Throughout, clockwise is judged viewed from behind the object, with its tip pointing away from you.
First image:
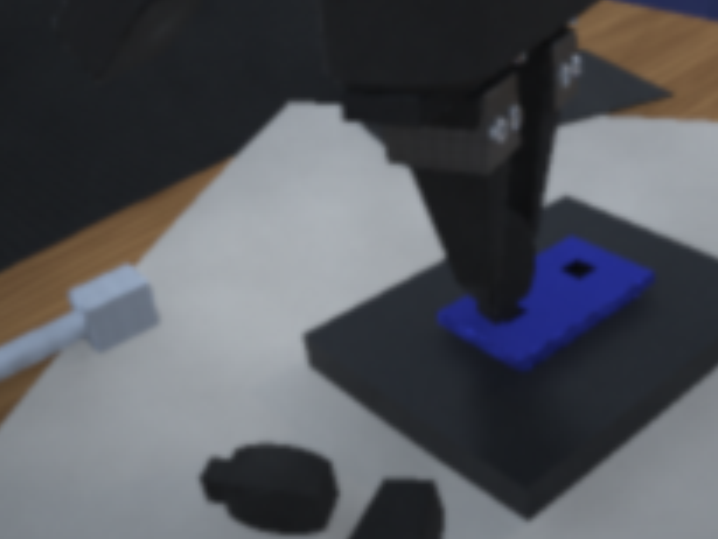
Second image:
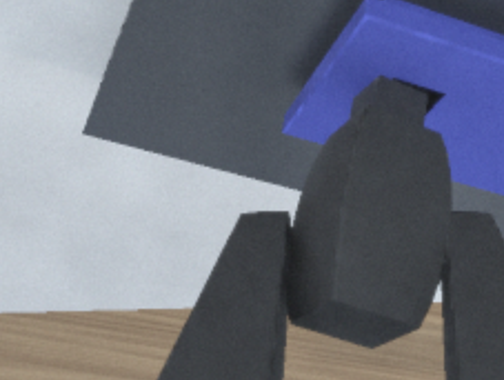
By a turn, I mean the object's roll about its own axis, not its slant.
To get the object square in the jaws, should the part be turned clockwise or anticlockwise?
anticlockwise
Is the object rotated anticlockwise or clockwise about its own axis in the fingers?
clockwise
